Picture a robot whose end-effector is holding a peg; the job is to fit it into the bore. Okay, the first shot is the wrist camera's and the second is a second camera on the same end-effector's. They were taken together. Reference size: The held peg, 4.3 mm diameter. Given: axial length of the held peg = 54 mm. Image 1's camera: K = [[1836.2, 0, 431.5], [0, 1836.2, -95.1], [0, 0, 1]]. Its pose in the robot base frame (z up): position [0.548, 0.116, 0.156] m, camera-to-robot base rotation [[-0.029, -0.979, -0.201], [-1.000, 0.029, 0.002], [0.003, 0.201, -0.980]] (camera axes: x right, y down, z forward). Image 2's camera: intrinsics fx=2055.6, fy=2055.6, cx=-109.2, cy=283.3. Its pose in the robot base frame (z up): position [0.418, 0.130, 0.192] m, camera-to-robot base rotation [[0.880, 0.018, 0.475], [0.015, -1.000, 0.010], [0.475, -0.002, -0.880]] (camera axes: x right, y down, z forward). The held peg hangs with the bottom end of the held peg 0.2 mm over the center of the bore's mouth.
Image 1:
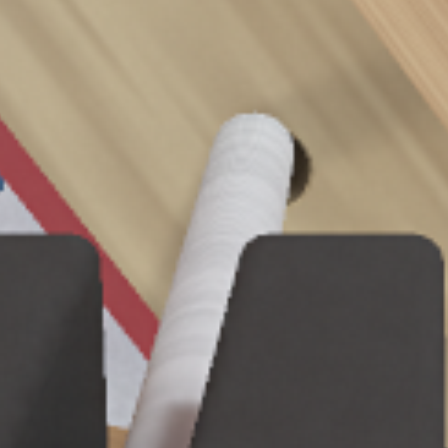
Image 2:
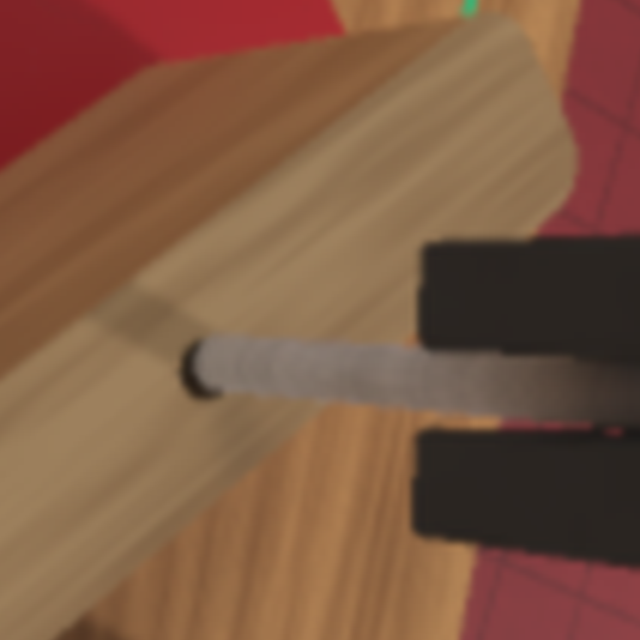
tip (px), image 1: (253,152)
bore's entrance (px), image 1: (265,171)
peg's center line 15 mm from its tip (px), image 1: (227,264)
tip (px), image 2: (218,362)
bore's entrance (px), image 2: (204,369)
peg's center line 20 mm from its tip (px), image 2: (396,376)
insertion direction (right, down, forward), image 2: [-0.47, 0.00, 0.88]
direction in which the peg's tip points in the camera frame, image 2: [-0.47, -0.02, 0.88]
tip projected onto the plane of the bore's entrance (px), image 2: (217,362)
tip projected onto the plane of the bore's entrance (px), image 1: (253,150)

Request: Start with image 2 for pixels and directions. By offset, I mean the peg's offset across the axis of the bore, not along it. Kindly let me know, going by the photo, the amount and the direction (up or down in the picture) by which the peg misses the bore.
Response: Up, 0.6 mm

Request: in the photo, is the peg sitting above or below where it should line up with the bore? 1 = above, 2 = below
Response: 1

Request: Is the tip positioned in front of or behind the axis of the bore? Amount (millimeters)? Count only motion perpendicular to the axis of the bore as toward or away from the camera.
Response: behind, 1.1 mm

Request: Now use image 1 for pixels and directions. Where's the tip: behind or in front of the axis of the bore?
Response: in front

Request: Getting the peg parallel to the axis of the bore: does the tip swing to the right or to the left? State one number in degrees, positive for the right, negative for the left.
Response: 1
